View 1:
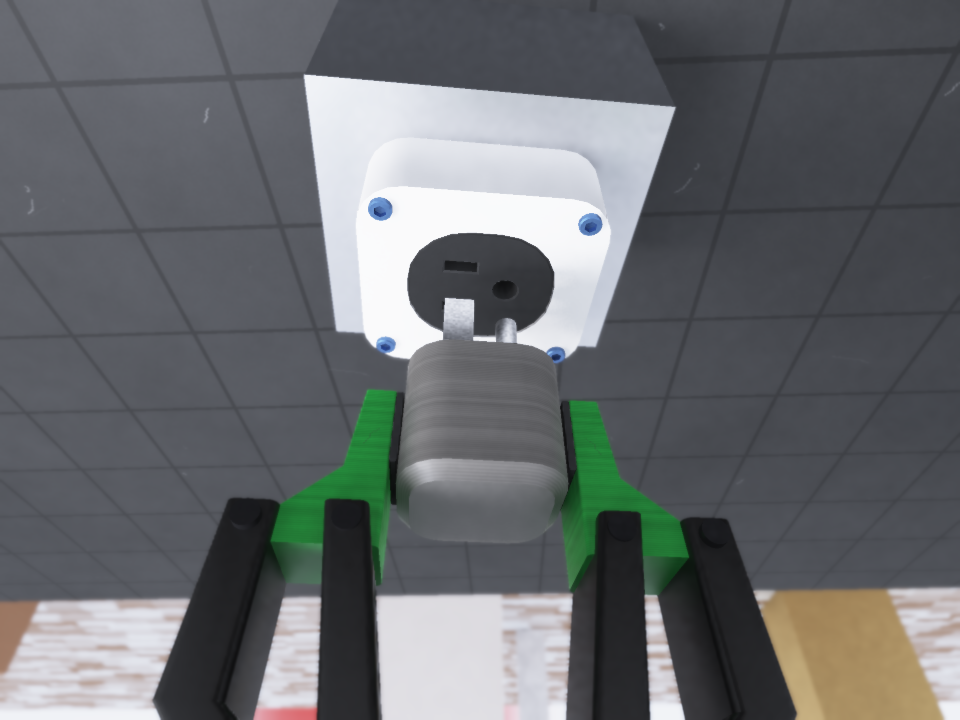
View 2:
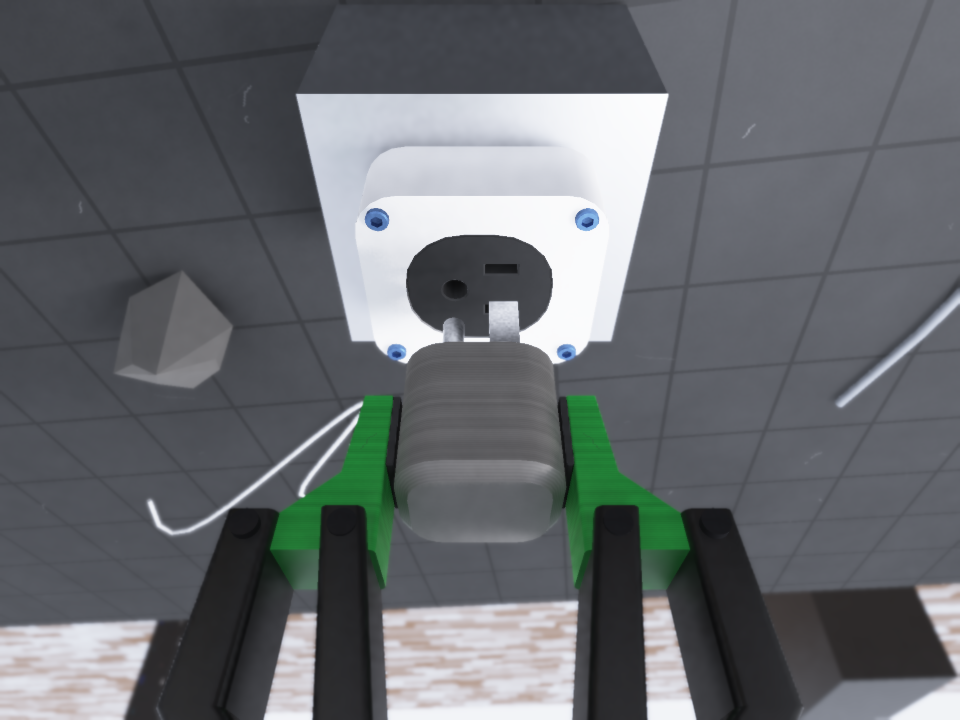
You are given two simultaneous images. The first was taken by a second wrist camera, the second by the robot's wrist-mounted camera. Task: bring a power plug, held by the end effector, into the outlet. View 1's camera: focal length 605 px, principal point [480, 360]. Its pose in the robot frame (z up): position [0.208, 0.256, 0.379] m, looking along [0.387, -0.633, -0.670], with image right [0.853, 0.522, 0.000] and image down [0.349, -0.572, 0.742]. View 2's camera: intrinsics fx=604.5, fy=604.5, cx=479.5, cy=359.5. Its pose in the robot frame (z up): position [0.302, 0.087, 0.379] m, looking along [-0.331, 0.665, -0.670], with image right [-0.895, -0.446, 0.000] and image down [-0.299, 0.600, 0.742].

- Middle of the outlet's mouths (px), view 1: [480, 289]
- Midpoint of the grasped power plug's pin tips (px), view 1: [480, 322]
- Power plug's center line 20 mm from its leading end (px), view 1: [480, 390]
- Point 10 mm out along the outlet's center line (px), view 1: [480, 318]
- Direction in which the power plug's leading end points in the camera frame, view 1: [0.00, -0.74, 0.67]
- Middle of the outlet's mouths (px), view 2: [479, 290]
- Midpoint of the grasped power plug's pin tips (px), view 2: [479, 323]
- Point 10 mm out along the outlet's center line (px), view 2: [479, 319]
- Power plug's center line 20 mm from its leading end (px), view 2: [479, 391]
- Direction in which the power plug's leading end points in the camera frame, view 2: [0.00, -0.74, 0.67]
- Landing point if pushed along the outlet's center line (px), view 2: [479, 290]
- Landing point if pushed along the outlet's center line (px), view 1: [480, 289]
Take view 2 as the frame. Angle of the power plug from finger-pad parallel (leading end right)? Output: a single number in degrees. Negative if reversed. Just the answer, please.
0
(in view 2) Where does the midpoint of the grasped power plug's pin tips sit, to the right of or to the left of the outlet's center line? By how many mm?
0.1 mm right
